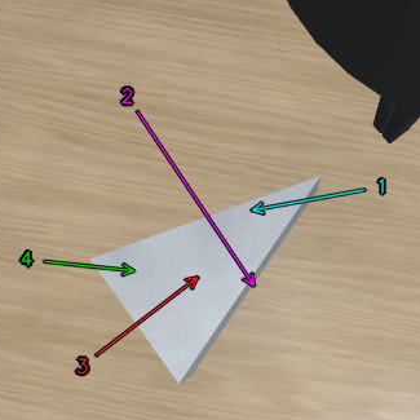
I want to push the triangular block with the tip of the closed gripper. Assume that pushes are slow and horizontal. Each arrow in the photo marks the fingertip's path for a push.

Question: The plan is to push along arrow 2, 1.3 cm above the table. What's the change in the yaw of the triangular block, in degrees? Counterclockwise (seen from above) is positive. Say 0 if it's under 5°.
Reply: -46

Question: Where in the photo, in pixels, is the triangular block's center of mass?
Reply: (203, 272)

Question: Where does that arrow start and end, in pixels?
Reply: From (137, 111) to (253, 285)
